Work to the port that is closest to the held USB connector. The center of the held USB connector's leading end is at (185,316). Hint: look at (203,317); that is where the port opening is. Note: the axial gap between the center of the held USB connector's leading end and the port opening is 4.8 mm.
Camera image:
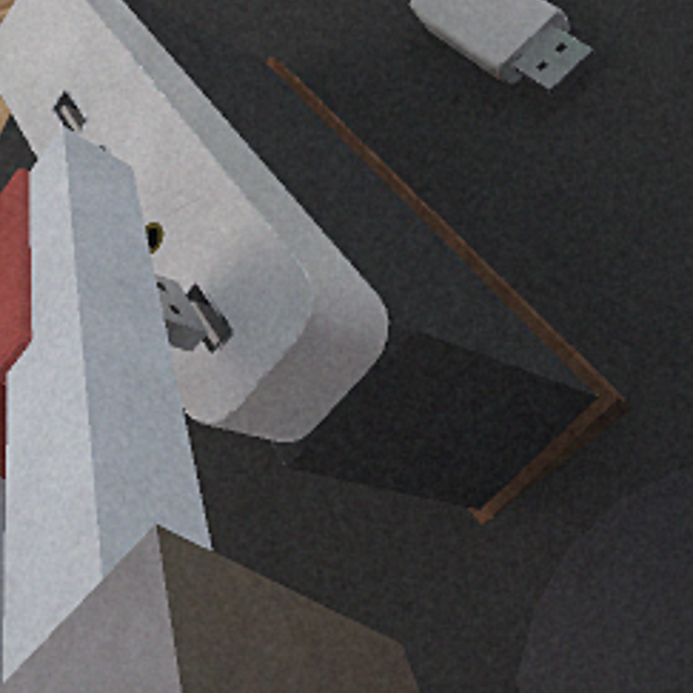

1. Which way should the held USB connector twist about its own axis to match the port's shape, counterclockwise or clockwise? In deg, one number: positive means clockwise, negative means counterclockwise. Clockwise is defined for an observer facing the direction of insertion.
-2
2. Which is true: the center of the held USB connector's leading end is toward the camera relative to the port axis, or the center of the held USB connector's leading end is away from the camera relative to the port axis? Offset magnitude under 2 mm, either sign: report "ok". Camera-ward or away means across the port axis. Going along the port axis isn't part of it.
ok
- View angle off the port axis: 46°
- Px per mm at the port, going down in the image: 6.2
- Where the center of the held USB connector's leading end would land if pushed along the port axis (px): (206,322)
